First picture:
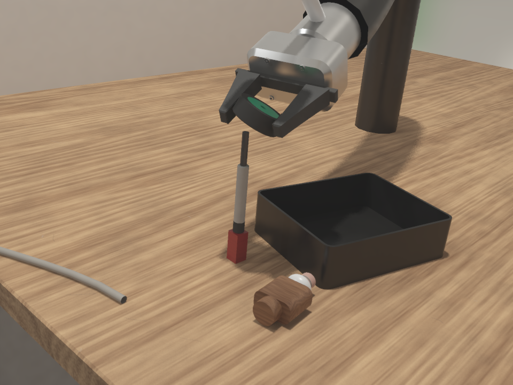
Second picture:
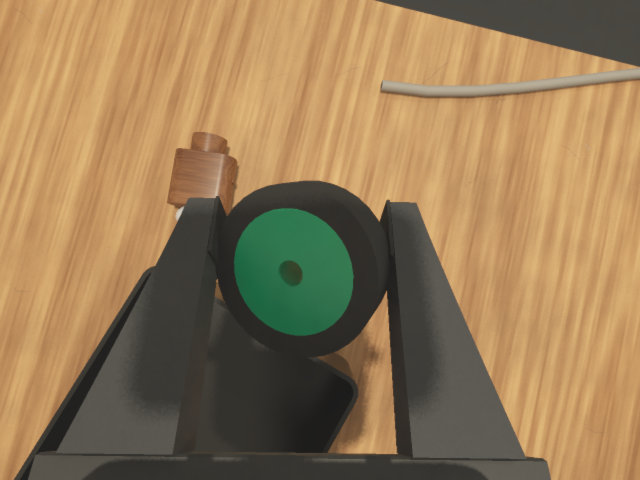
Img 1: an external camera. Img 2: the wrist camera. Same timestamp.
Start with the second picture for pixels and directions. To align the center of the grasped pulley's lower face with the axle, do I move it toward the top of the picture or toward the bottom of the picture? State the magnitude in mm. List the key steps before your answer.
Leading end at (313, 259), axle at (337, 258)
Gap along the axis ≈ 9.7 mm
Pushed straight on, it lands at (313, 259)
Its miss has a component of 1.1 px toward the bottom of the picture
Scale that way ≈ 3.31 px/mm
Offset = 1.1 / 3.31 = 0.3 mm
Answer: up, 0.3 mm

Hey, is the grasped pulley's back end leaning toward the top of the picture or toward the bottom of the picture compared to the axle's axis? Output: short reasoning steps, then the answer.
Leading end at (313, 259)
10 mm back along its center line: (298, 268)
If it were straight, that would be at (313, 258)
The difference has a component of 10.0 px toward the bottom of the picture
At about 3.98 px/mm, that's 10.0 / 3.98 = 2.5 mm
Its back end leans asin(2.5 / 10) = 14° that way, so its leading end points toward the top of the picture
Answer: down

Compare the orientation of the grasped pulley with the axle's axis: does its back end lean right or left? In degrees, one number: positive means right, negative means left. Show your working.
Leading end at (313, 259)
10 mm back along its center line: (298, 268)
If it were straight, that would be at (313, 258)
The difference has a component of 15.3 px left
At about 3.97 px/mm, that's 15.3 / 3.97 = 3.9 mm
Its back end leans asin(3.9 / 10) = 23° that way, so its leading end points right
Answer: -23

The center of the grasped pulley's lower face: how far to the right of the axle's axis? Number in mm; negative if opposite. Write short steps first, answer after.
Leading end at (313, 259), axle at (337, 258)
Gap along the axis ≈ 9.7 mm
Pushed straight on, it lands at (313, 259)
Its miss has a component of 24.0 px left
Scale that way ≈ 3.31 px/mm
Offset = 24.0 / 3.31 = 7.3 mm
Answer: -7.3
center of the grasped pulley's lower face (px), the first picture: (254, 122)
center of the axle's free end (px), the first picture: (245, 132)
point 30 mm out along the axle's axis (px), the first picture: (248, 97)
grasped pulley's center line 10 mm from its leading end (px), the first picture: (260, 112)
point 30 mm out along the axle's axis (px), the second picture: (346, 255)
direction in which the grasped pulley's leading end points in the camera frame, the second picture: [0.36, -0.19, 0.91]
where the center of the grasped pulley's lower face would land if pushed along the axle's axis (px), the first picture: (253, 133)

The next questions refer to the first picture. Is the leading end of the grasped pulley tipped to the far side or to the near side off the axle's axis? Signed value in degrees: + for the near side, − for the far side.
2

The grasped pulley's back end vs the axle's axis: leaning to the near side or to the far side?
far side
